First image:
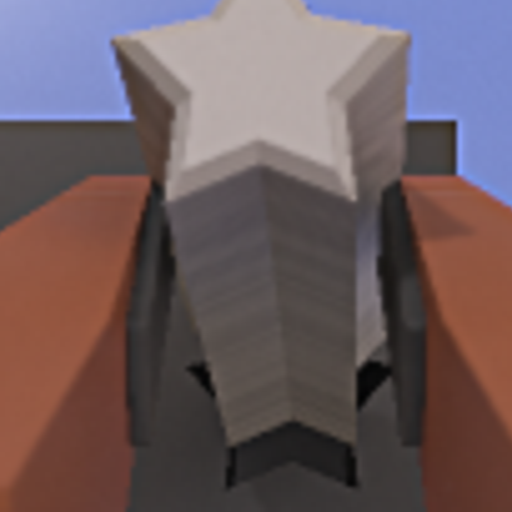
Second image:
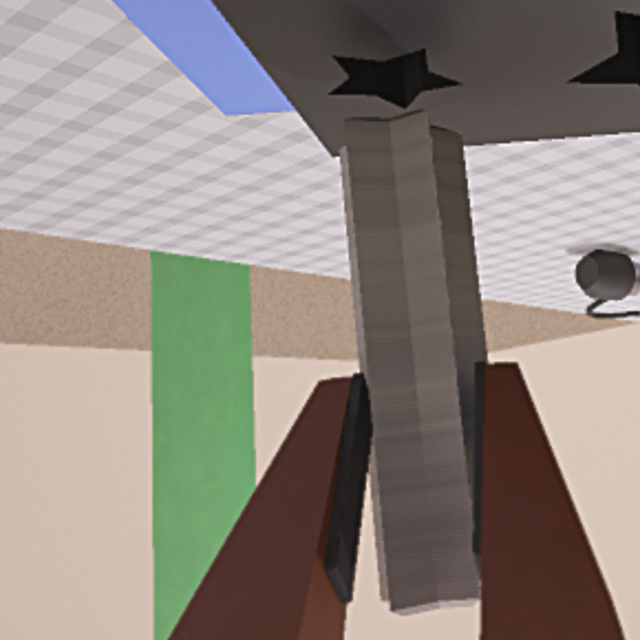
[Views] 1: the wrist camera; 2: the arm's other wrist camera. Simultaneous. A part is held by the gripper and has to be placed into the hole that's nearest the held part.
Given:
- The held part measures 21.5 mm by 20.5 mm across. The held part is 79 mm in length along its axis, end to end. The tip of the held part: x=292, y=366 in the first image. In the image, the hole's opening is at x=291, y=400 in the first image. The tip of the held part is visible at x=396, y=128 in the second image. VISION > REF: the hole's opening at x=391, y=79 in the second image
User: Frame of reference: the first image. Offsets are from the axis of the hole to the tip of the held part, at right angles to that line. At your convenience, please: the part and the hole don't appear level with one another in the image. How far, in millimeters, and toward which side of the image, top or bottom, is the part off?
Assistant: Toward the top, 1.9 mm
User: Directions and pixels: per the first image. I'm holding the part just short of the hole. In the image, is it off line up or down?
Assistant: up
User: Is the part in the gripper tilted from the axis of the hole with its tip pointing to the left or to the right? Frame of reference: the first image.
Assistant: right
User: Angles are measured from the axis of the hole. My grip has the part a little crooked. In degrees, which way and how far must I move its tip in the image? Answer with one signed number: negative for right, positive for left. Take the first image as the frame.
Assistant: 2.2°
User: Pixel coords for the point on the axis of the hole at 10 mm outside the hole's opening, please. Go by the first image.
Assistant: x=292, y=378
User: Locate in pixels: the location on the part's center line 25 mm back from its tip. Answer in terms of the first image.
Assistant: x=284, y=298
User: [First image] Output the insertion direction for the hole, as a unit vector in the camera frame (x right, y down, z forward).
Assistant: [0.00, 0.30, 0.95]
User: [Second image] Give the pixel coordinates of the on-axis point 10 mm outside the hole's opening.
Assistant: x=395, y=135
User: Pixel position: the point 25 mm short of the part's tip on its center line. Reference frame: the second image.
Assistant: x=410, y=270
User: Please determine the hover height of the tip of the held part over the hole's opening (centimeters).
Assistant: 0.81 cm
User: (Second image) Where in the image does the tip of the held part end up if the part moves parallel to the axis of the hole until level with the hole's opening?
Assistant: x=393, y=84
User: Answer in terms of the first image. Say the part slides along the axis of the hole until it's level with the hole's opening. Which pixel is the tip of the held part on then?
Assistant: x=292, y=383
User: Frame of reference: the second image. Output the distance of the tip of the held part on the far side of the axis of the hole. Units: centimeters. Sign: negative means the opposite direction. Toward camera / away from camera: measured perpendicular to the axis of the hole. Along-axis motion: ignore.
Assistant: 0.19
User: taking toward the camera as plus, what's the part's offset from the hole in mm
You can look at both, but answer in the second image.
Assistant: -1.9 mm
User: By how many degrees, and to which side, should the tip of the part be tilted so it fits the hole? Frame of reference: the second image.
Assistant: 2.3° to the right
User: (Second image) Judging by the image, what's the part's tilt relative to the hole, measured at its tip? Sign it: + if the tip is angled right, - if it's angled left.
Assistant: -2.3°
